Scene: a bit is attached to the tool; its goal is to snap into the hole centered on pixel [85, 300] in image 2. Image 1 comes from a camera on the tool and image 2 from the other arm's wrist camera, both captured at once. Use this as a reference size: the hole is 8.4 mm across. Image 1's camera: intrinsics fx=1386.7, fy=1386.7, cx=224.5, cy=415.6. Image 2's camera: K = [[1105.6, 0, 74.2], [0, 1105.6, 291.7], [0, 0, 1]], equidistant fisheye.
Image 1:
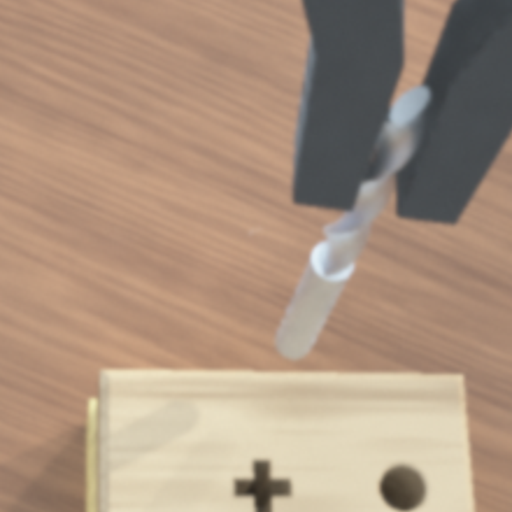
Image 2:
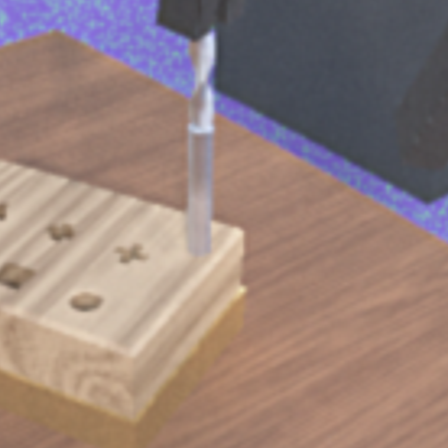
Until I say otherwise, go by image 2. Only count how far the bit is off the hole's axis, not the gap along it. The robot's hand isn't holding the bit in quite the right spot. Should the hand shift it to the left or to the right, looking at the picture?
It should shift it to the left.

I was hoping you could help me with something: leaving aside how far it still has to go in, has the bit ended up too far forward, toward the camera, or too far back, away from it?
back

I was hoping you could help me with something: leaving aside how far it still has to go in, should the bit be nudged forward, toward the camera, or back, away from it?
forward

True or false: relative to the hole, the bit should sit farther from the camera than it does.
False
